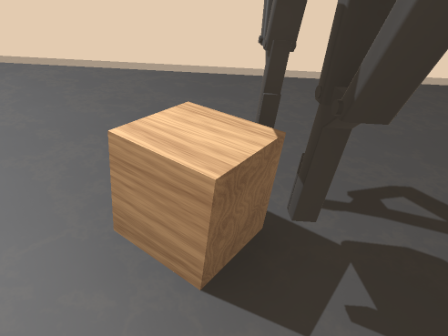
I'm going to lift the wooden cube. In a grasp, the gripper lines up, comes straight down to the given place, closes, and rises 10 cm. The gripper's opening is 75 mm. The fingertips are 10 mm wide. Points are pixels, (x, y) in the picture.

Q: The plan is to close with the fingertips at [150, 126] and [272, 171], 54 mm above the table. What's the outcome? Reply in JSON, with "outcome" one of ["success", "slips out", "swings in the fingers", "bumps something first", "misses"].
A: {"outcome": "success"}
